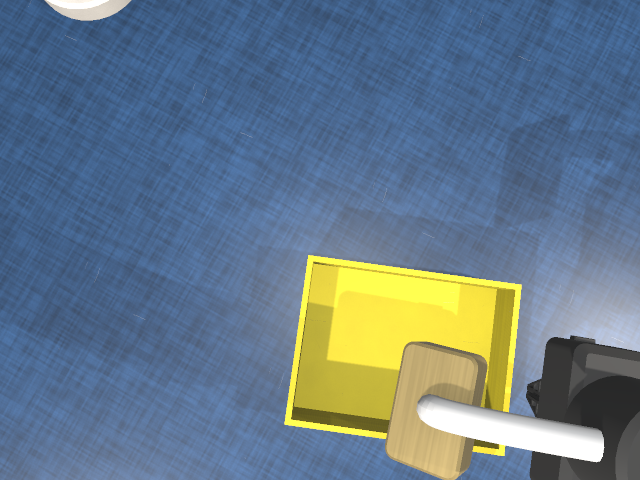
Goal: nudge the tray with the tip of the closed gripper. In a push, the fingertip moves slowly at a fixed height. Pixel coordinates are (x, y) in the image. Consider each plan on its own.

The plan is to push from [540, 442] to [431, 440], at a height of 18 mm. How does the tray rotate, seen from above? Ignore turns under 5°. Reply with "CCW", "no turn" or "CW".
CW

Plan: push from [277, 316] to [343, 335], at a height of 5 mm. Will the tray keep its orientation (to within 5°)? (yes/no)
yes

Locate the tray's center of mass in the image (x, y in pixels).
[398, 348]

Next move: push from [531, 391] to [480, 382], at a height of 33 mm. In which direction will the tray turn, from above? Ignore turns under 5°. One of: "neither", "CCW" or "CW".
neither

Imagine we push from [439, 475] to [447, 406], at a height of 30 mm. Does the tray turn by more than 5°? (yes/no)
yes

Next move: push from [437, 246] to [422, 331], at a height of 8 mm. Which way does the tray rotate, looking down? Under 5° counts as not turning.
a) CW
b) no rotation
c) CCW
a
